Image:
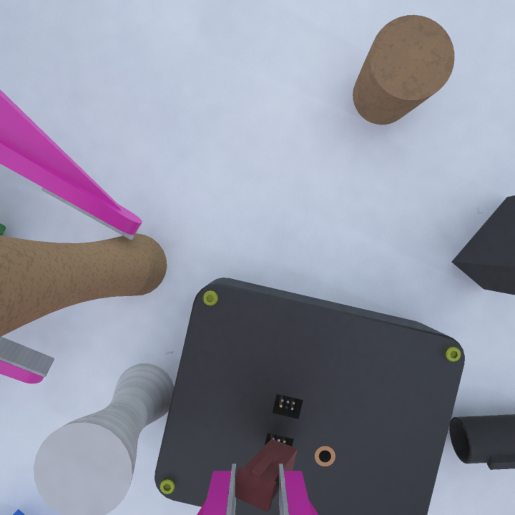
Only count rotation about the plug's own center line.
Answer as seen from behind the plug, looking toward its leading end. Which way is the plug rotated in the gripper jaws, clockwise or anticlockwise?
clockwise
